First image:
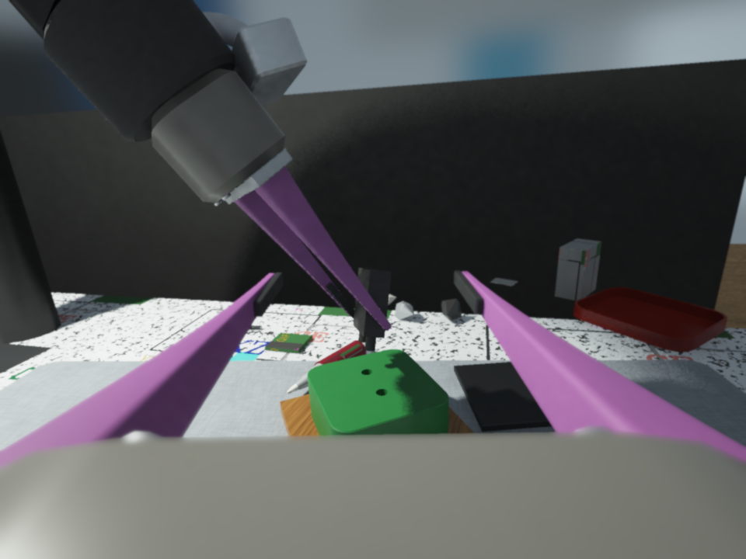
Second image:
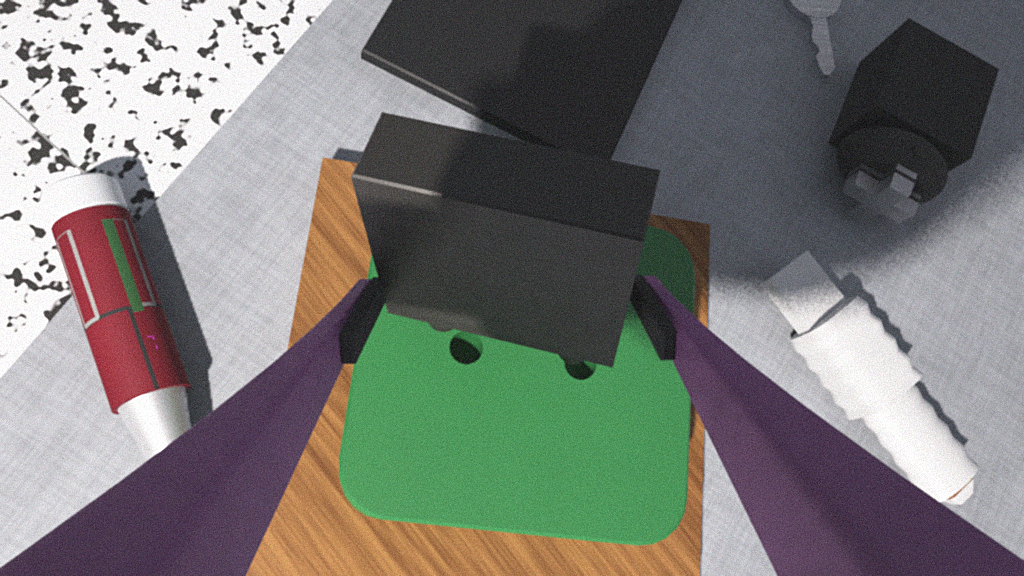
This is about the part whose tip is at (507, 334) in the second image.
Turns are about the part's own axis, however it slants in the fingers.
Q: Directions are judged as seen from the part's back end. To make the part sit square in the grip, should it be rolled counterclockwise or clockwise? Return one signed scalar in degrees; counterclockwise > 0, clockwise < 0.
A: 16

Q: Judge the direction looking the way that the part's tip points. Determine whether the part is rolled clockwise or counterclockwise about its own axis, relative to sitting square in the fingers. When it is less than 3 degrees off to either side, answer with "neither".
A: Clockwise

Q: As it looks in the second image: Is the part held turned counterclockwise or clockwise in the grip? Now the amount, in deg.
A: 16 degrees clockwise
